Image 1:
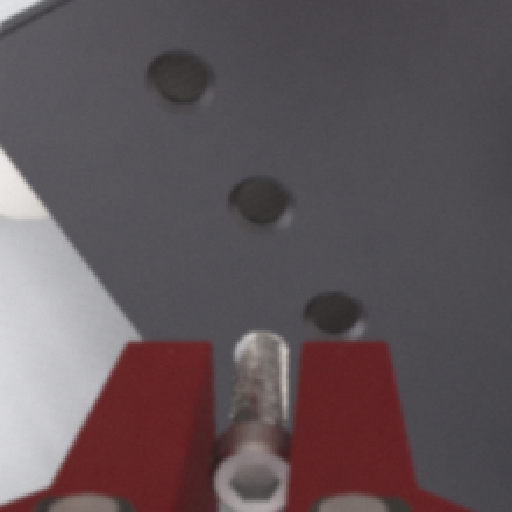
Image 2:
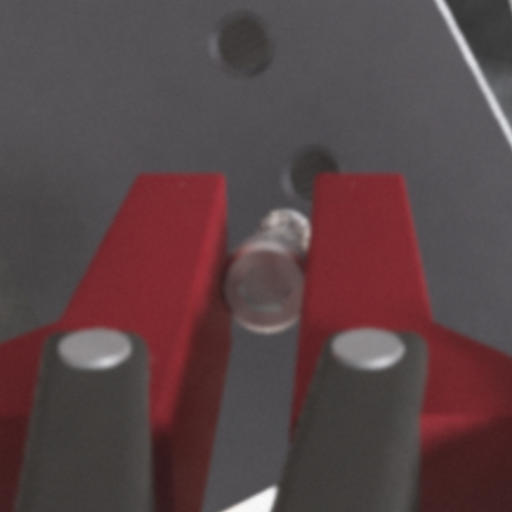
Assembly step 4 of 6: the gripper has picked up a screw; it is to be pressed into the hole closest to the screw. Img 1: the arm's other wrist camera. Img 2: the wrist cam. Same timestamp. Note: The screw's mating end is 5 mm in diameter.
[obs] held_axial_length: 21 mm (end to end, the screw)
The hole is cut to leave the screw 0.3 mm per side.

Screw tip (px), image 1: (262, 352)
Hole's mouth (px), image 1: (261, 205)
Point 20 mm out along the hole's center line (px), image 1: (251, 309)
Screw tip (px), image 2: (285, 234)
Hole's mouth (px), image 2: (314, 177)
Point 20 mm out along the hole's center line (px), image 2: (306, 207)
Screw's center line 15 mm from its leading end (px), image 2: (271, 272)
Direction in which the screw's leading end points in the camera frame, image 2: [0.02, -0.24, 0.97]
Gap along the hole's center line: 28.9 mm
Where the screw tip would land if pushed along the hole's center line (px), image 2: (300, 187)
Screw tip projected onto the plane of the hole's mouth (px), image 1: (275, 197)
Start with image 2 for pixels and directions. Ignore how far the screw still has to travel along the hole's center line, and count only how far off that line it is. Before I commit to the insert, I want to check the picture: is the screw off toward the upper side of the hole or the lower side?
It's off toward the lower side in the picture.
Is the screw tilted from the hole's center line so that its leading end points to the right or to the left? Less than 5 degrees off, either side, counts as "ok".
ok
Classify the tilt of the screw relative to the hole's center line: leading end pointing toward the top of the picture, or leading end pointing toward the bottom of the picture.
Up
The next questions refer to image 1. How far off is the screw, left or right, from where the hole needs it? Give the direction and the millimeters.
1.4 mm right
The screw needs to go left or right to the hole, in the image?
Left
